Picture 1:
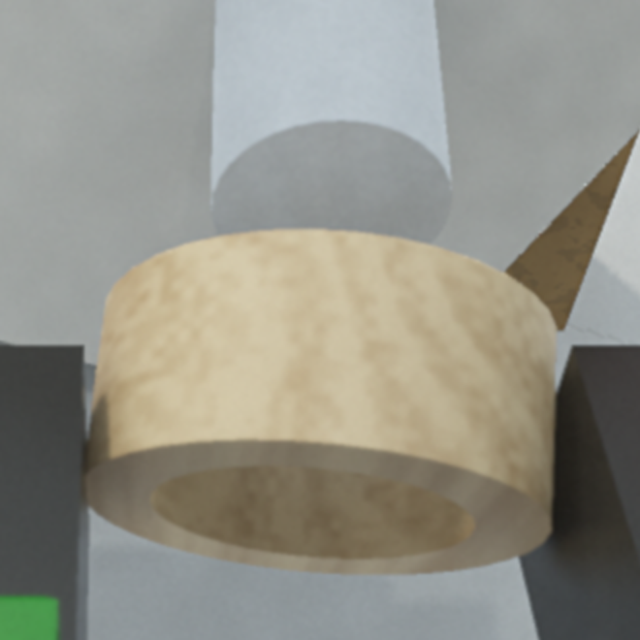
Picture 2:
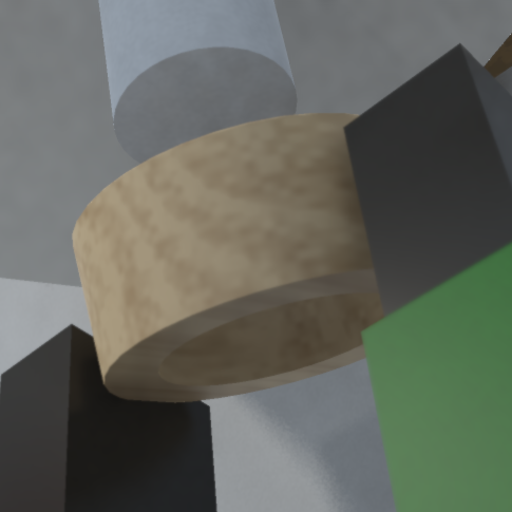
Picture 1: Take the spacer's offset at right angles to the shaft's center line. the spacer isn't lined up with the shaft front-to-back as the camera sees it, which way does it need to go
forward, toward the camera

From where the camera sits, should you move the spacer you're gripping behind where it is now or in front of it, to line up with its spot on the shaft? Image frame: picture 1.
In front

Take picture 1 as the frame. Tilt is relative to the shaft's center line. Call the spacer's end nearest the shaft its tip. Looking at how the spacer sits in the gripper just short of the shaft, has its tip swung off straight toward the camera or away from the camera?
Its tip has swung 14° toward the camera.

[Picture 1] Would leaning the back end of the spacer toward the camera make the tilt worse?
No

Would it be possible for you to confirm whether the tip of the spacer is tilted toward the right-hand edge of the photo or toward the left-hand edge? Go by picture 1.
It is tilted toward the right-hand edge.

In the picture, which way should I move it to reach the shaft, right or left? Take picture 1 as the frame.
right
